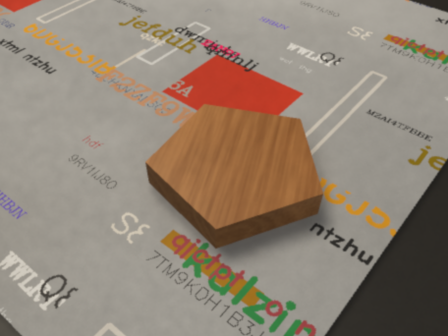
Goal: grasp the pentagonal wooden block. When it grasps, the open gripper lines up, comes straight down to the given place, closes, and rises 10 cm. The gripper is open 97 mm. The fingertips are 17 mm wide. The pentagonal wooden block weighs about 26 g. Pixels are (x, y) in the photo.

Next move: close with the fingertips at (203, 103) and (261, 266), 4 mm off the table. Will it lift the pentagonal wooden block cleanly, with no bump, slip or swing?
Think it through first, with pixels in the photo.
Way in: clear.
The fingers overlap it by 9 mm from their tips.
Width at the pads: 69 mm
Once gripped, the pads press on it about 5° from head-on.
Weight: about 26 g
Center of mass: (237, 167), 4 mm horizontally from the middle of where it's gripped
The pads can hold that.
Answer: Yes.
